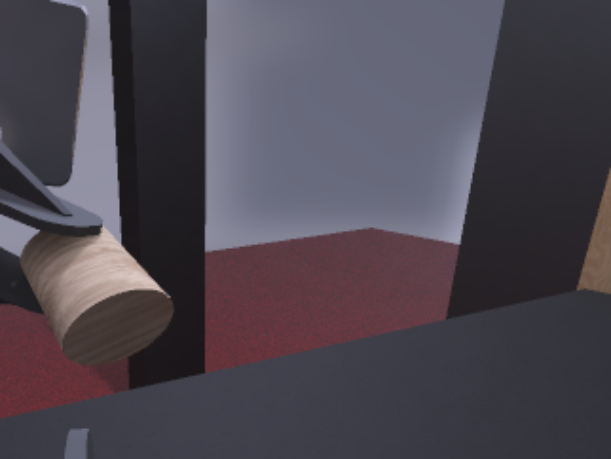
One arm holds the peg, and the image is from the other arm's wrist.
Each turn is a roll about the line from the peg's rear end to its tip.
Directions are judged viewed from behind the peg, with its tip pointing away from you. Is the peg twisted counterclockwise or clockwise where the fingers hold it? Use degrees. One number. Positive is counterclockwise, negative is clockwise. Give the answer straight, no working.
-30
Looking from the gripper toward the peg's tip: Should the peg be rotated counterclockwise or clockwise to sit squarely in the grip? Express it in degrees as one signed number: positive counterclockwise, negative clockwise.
30
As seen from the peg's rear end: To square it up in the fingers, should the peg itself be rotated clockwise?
no
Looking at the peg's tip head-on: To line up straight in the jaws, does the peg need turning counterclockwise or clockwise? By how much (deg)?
clockwise, 30°
